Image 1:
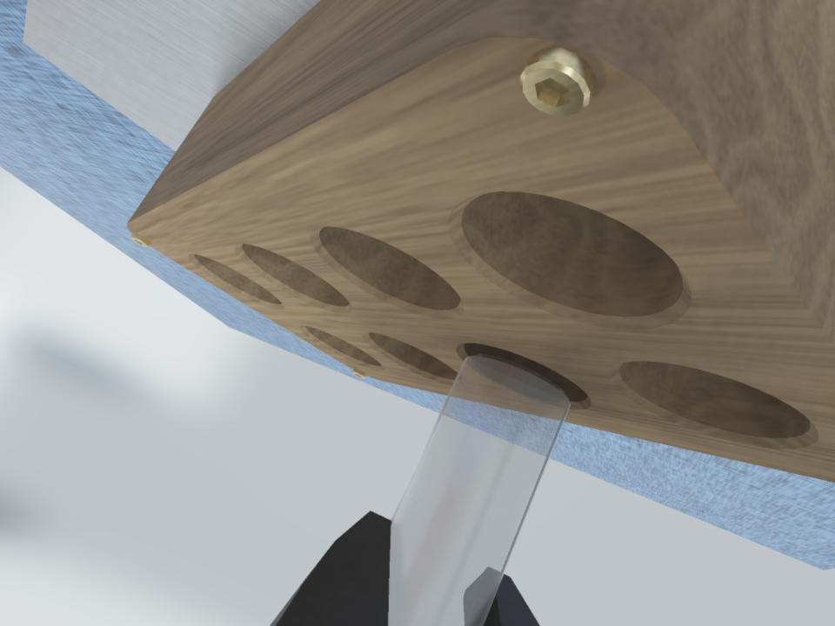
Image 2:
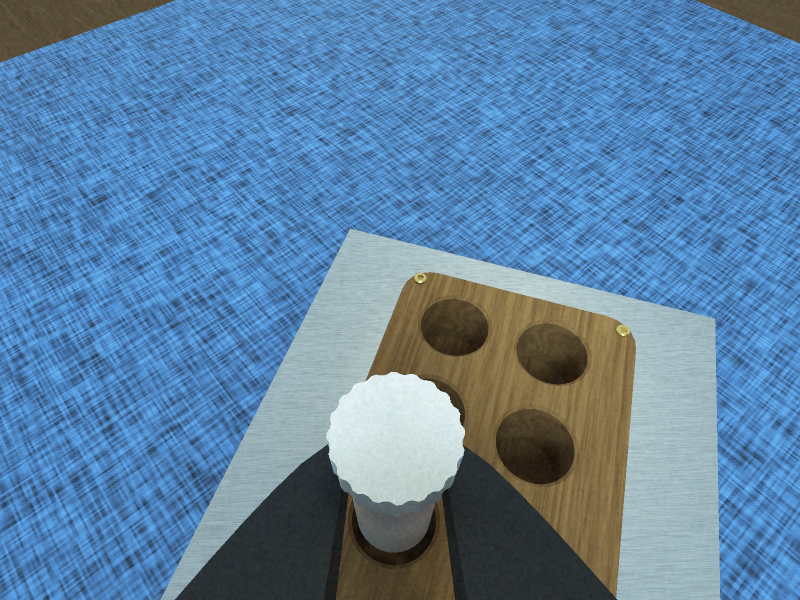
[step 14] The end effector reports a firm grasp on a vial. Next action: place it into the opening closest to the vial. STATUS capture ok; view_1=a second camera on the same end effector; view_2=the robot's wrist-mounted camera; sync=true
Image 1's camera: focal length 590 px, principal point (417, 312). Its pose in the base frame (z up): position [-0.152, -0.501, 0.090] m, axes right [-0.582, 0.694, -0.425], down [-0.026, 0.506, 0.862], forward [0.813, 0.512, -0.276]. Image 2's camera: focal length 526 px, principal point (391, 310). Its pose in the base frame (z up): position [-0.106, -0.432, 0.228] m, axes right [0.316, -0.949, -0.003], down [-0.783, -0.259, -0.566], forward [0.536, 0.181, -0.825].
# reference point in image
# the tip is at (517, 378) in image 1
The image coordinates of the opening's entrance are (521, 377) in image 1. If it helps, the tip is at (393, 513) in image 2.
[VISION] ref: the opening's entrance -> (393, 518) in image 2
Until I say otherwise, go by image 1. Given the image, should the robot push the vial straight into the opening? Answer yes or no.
No. Shift the vial 1.2 mm toward the viewer. Then push it straight in.
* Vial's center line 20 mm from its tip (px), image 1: (477, 472)
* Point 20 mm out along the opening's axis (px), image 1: (481, 472)
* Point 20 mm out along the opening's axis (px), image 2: (394, 500)
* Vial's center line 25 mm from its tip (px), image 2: (394, 490)
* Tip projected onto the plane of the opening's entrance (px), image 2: (393, 513)
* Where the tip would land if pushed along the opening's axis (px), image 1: (518, 377)

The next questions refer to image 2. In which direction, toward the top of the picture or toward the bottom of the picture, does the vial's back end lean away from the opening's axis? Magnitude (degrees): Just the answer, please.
0°
